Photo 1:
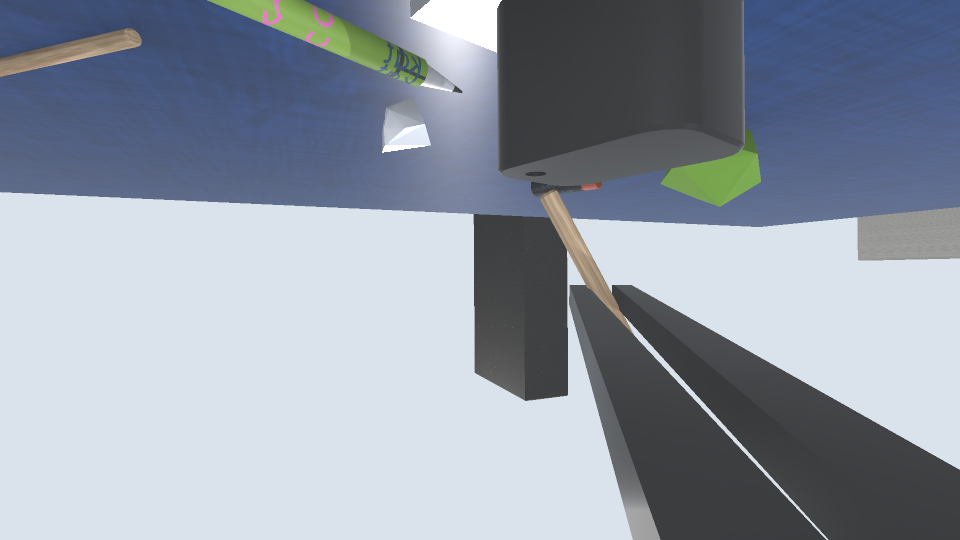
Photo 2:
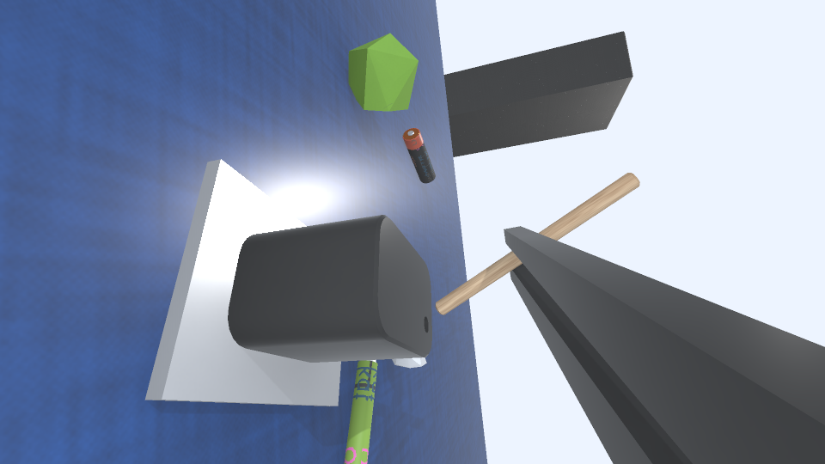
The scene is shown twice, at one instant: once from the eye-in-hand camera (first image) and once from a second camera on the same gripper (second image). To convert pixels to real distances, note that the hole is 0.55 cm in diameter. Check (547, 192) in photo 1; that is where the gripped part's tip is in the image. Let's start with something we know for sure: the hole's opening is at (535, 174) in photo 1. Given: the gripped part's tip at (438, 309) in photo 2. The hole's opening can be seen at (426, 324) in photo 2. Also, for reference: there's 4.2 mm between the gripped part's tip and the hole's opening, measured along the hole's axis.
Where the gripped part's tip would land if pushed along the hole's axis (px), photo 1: (547, 176)
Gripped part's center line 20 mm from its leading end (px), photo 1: (583, 259)
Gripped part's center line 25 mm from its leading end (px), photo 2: (501, 267)
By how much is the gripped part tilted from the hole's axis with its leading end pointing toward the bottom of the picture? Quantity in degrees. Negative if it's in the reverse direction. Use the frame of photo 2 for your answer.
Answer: 26.4
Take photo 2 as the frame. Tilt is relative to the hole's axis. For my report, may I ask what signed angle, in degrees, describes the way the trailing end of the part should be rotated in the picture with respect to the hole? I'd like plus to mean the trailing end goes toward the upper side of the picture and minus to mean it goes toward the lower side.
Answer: -26.4°
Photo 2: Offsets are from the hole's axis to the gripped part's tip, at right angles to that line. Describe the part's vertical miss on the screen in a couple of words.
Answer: Too far up
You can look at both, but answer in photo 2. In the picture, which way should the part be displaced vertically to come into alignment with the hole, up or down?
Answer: Down
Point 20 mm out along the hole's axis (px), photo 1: (536, 252)
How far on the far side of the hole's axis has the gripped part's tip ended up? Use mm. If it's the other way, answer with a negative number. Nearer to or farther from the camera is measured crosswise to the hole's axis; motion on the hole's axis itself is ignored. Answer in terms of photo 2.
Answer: 1.6
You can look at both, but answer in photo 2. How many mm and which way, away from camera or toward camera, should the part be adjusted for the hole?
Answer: 1.6 mm toward the camera.
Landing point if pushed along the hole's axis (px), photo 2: (426, 310)
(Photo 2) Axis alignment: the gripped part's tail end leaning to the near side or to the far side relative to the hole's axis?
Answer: Near side
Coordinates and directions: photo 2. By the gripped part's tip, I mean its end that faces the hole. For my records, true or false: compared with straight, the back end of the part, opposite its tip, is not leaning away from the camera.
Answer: True
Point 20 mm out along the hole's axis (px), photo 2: (487, 320)
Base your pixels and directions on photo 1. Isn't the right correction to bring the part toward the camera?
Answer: Yes
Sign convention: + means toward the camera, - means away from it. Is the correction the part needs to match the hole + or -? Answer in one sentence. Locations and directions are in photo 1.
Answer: The correction is +.
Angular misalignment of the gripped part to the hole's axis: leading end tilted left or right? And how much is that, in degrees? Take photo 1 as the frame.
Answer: Left, 27.6°
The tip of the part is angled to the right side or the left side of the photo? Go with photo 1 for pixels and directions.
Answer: It is angled to the left side.
